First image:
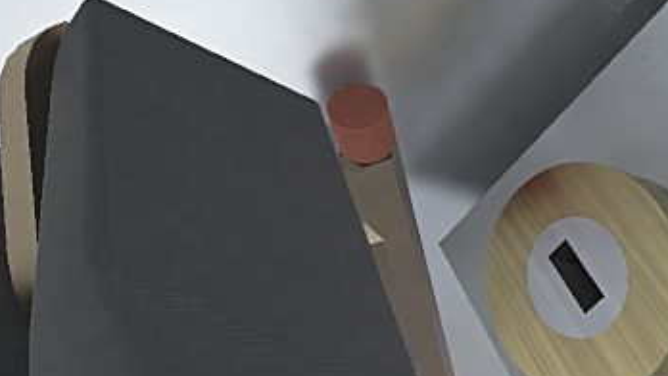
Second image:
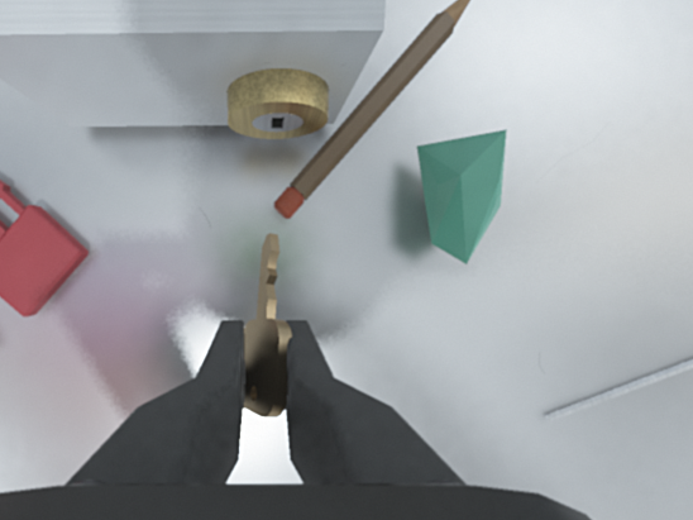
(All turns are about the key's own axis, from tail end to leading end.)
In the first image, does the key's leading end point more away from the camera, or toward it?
away

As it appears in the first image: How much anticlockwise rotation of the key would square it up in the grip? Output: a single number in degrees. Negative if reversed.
25
